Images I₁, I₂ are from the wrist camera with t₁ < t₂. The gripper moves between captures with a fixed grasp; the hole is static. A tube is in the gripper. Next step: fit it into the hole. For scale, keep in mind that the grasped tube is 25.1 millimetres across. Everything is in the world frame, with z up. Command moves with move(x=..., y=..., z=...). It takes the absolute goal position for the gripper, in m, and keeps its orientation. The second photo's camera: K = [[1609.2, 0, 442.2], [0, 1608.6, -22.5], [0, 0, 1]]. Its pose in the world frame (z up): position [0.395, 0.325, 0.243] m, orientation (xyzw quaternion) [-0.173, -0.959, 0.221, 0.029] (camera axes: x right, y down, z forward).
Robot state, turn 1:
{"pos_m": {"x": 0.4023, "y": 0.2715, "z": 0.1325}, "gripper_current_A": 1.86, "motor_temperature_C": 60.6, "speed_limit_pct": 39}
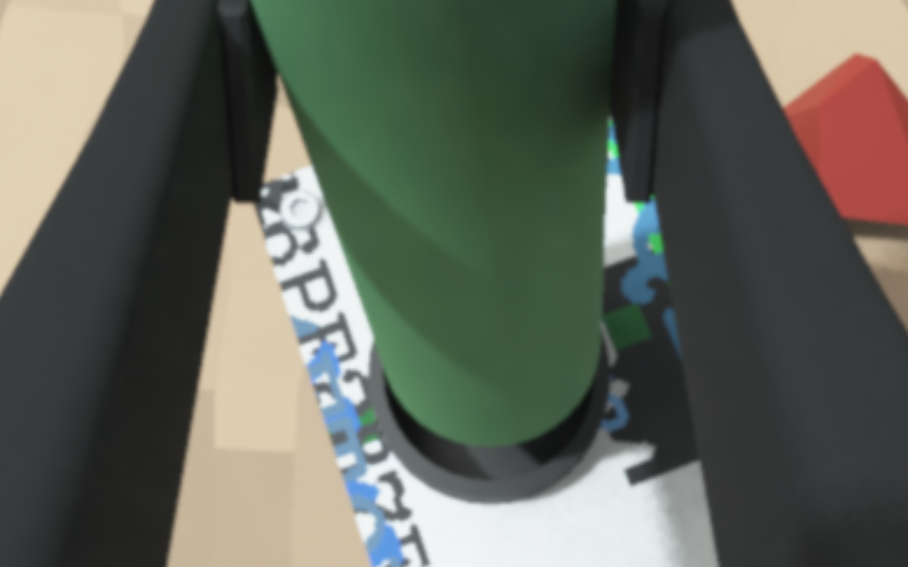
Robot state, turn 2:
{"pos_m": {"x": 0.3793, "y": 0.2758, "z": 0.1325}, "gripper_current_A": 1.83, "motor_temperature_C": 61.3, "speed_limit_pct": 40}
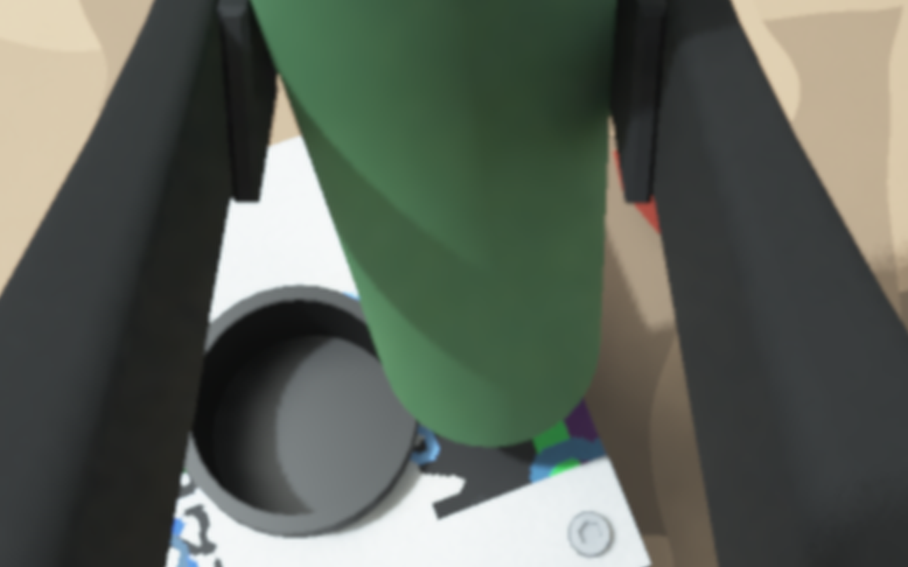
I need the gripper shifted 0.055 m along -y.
move(x=0.3793, y=0.2208, z=0.1325)
